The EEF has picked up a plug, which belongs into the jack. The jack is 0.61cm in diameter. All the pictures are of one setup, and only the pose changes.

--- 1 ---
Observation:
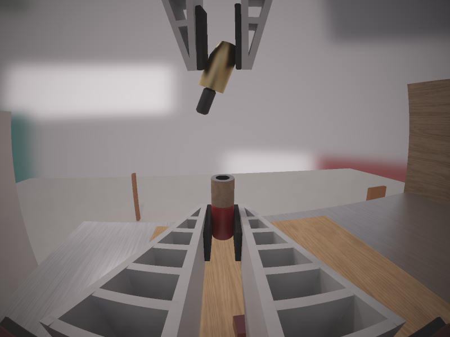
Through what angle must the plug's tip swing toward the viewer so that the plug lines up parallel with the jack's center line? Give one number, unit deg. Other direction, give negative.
4
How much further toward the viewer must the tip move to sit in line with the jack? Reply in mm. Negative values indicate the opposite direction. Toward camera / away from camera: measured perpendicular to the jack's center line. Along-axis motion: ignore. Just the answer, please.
4
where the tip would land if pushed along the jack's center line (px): (202, 175)
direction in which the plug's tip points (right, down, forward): [-0.36, 0.88, 0.29]

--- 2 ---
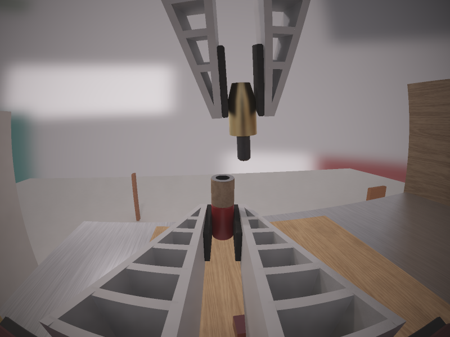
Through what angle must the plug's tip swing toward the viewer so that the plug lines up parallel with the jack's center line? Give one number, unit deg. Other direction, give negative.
2
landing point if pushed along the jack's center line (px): (243, 178)
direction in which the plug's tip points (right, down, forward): [0.06, 0.95, 0.31]

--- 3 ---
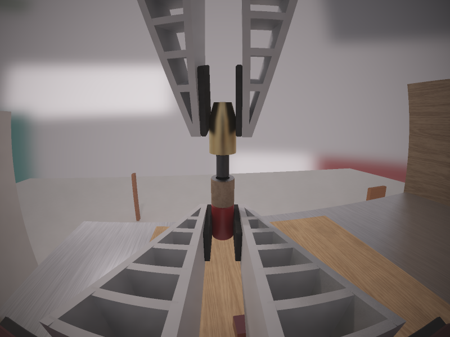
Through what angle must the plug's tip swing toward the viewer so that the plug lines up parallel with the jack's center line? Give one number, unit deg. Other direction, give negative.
0
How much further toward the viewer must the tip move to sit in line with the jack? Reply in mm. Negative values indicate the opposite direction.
0
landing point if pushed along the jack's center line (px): (222, 177)
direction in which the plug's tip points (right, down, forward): [0.00, 0.96, 0.28]

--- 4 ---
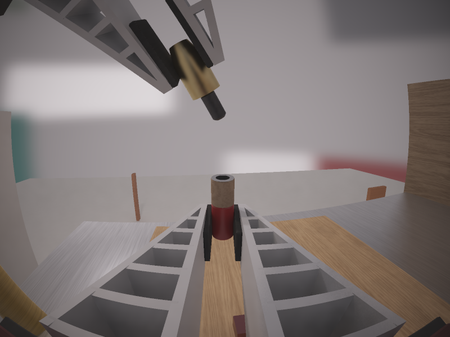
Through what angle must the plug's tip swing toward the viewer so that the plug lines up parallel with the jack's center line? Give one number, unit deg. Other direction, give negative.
14
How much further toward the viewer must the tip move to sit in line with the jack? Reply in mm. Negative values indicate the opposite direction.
-6
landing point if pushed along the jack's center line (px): (220, 182)
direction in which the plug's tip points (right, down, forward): [0.46, 0.77, 0.44]

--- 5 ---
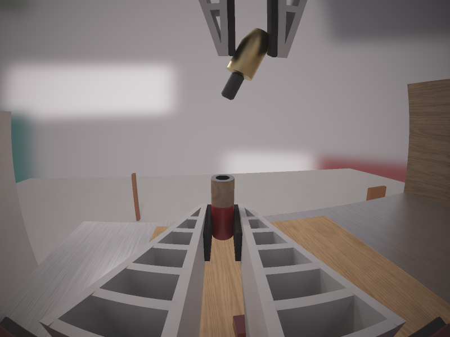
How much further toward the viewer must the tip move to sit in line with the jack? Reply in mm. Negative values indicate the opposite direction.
-1
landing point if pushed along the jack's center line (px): (226, 178)
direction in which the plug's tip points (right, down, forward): [-0.45, 0.86, 0.25]

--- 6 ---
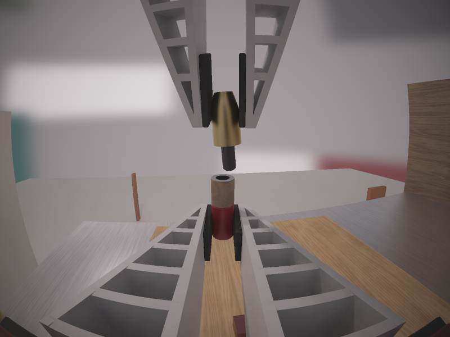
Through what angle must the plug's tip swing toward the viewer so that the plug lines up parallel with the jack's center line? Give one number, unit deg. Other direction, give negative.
2
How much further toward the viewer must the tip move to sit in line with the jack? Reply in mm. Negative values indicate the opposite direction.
-2
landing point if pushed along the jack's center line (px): (229, 179)
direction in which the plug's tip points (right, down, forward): [0.08, 0.95, 0.30]

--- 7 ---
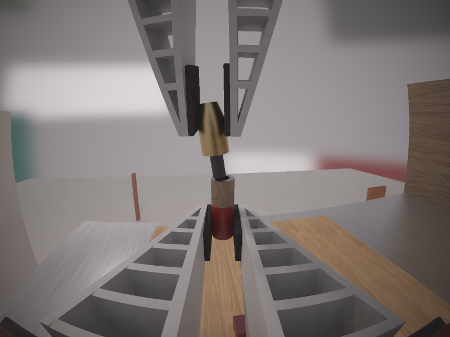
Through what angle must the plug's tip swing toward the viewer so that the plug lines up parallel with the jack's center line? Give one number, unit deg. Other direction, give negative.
0
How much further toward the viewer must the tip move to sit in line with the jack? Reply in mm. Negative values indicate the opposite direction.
-1
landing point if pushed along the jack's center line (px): (219, 178)
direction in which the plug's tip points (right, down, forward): [0.14, 0.95, 0.27]
